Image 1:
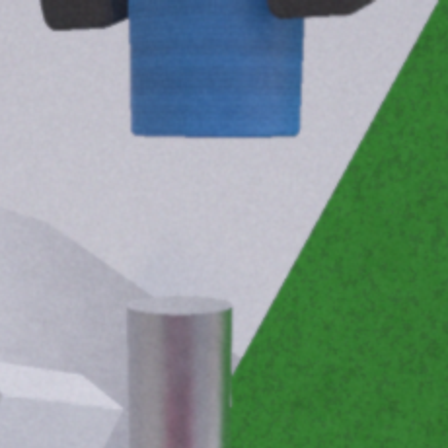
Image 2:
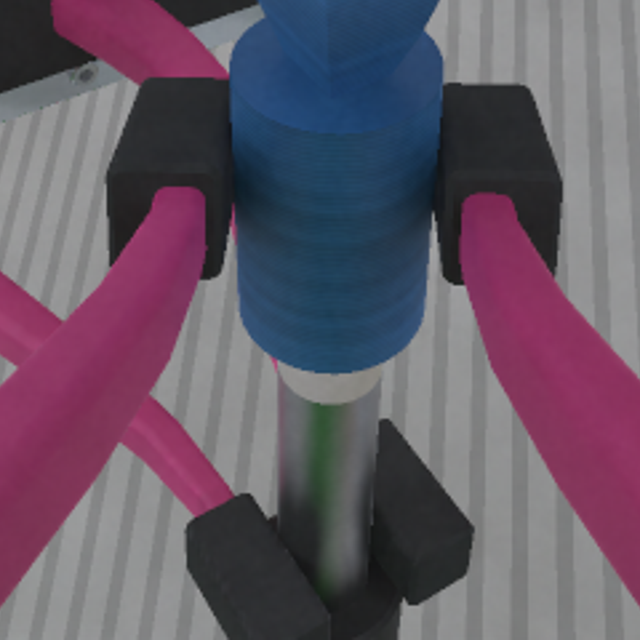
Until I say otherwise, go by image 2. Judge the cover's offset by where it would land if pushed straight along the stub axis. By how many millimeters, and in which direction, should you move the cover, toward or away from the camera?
5 mm away from the camera
